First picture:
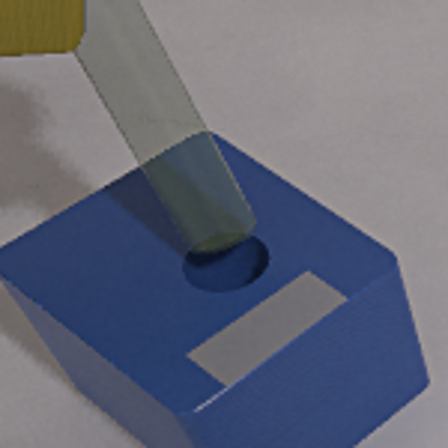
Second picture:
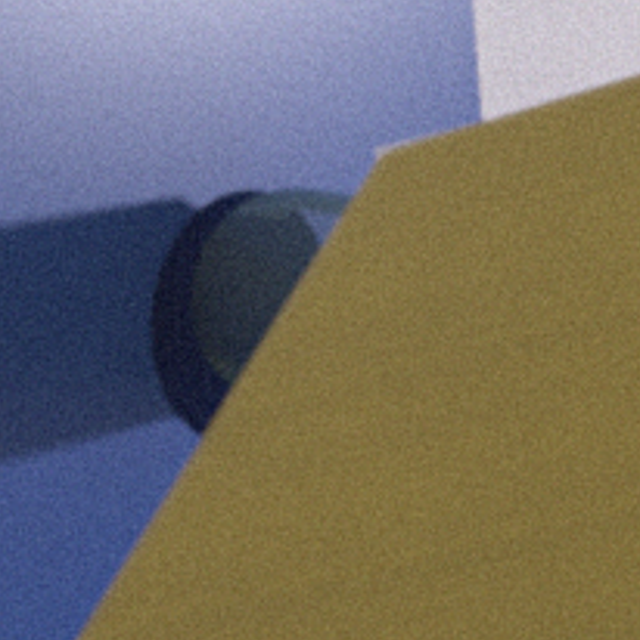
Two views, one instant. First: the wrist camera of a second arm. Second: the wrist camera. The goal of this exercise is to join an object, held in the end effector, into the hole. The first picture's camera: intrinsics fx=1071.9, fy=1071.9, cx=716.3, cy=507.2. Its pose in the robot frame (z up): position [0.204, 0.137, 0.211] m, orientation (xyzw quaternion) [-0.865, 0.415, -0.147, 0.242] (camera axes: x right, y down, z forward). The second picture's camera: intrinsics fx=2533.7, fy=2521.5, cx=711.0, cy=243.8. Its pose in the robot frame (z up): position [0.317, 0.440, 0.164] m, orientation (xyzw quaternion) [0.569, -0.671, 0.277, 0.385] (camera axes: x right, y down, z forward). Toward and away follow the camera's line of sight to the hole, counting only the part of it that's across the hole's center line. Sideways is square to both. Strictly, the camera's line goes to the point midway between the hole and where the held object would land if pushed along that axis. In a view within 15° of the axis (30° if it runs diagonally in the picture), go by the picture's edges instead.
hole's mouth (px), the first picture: [226, 261]
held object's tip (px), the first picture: [225, 238]
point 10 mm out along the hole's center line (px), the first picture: [210, 226]
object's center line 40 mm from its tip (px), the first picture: [116, 45]
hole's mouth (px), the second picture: [244, 317]
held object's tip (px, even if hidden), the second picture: [291, 295]
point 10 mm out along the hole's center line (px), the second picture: [353, 329]
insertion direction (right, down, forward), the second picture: [-0.83, -0.07, 0.55]
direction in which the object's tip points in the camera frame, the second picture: [-0.51, -0.07, 0.86]
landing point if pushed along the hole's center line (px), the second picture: [238, 289]
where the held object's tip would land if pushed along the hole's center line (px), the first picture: [233, 255]
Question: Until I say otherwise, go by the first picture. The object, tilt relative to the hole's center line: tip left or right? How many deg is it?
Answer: right, 5.4 deg
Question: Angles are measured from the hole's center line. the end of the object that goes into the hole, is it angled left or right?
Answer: right
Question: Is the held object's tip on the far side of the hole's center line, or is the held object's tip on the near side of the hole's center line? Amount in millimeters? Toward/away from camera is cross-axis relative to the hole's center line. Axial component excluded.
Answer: far side, 1.1 mm
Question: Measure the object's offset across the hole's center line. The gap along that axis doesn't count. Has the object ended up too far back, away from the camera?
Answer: Yes
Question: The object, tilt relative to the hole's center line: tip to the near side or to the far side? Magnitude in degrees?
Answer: near side, 25.1 deg
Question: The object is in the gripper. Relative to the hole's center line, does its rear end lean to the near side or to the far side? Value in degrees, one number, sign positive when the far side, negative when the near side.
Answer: 25.1
